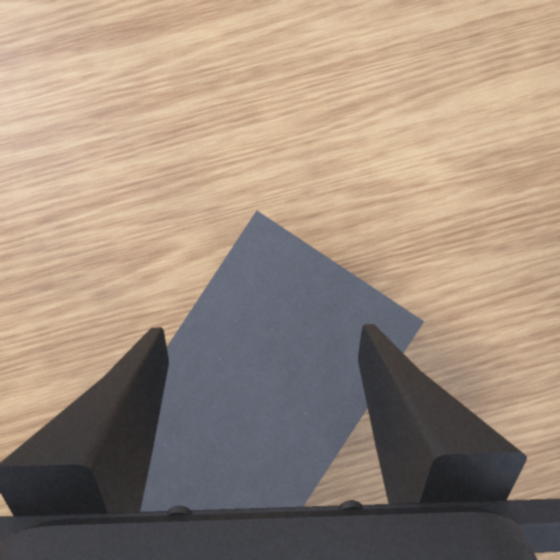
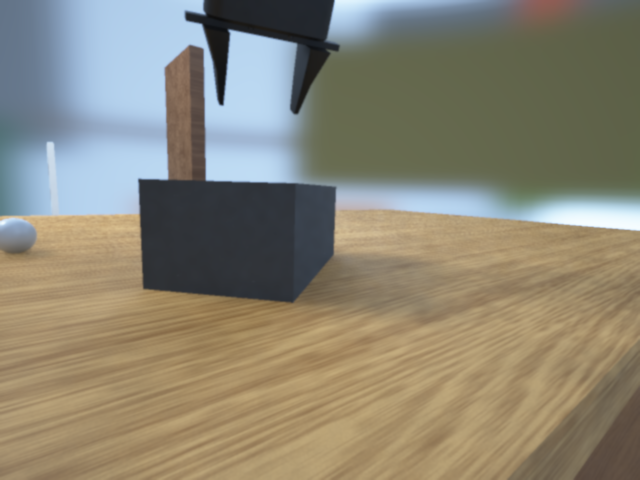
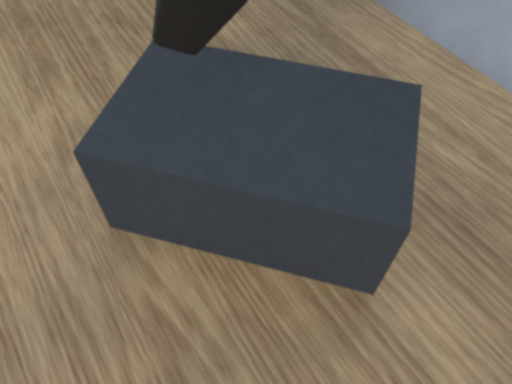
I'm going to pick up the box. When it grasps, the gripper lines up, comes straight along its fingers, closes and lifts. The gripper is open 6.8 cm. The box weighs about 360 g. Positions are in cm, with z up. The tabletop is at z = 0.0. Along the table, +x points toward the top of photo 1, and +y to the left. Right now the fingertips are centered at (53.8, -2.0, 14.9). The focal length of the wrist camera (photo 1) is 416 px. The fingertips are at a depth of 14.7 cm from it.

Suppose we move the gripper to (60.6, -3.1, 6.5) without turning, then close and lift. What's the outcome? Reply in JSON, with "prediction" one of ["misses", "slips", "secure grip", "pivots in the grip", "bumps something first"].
{"prediction": "slips"}

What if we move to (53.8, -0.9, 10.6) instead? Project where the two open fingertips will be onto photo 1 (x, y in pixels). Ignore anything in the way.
(163, 328) and (314, 326)

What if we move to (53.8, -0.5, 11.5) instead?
(149, 331) and (307, 329)

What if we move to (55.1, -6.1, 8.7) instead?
(277, 296) and (411, 295)

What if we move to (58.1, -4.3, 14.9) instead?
(232, 219) and (424, 218)

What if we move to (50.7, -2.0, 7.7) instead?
(198, 379) and (328, 376)

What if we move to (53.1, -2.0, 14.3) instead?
(170, 360) and (356, 357)

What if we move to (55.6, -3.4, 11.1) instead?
(219, 287) and (372, 285)

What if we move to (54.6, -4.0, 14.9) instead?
(223, 321) and (414, 318)
